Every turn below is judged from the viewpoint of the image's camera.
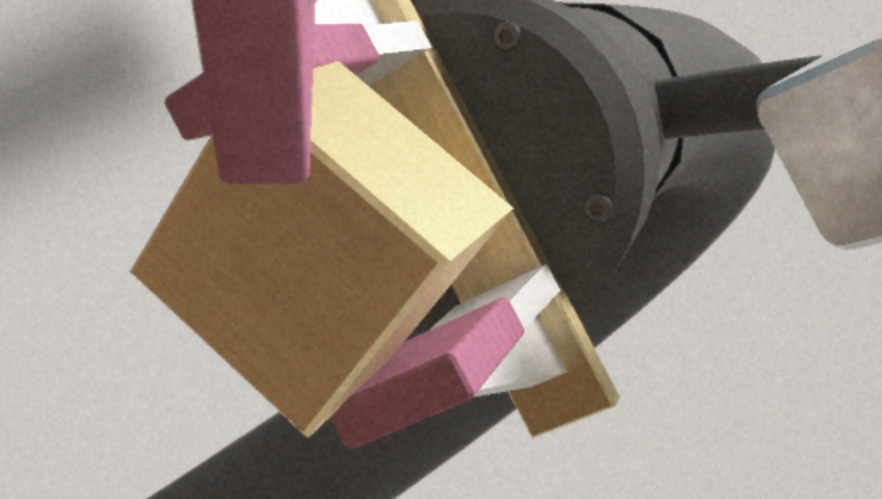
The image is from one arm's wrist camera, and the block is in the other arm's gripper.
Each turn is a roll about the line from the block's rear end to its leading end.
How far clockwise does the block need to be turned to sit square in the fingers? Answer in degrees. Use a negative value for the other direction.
23

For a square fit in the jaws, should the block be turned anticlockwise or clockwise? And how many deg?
Clockwise, 23 degrees
